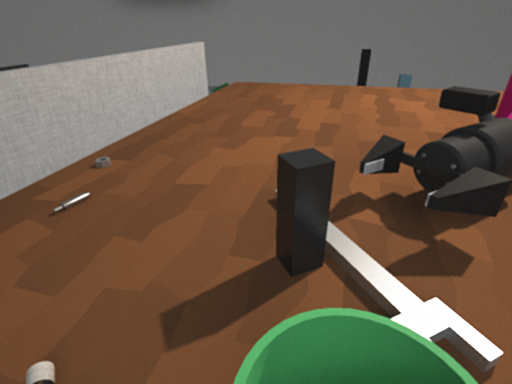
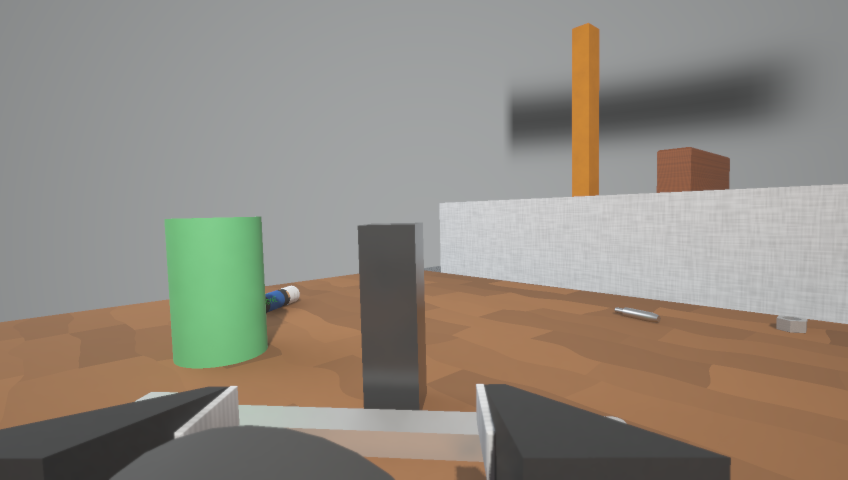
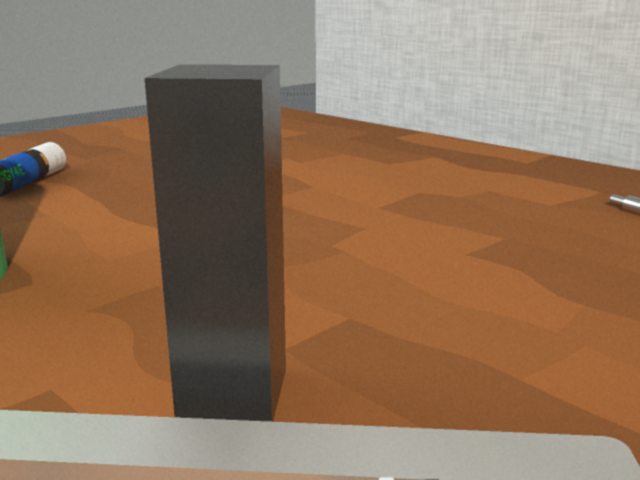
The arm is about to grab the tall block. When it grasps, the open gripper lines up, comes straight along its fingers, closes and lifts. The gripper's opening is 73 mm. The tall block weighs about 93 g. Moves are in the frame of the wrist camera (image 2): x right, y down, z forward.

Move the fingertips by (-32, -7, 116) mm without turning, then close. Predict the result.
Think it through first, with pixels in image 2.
Open fingertips: (271, 315) and (396, 313)
Their height above the table: 52 mm
Way in: a finger hits the tall block at (404, 332).
Answer: A finger hits the tall block on the way in.

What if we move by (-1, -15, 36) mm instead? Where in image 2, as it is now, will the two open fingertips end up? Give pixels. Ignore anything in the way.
(276, 332) and (462, 329)

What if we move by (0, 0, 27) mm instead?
(271, 376) and (467, 374)

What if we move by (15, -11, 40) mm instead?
(320, 338) and (501, 335)

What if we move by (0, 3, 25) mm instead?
(269, 385) and (467, 384)
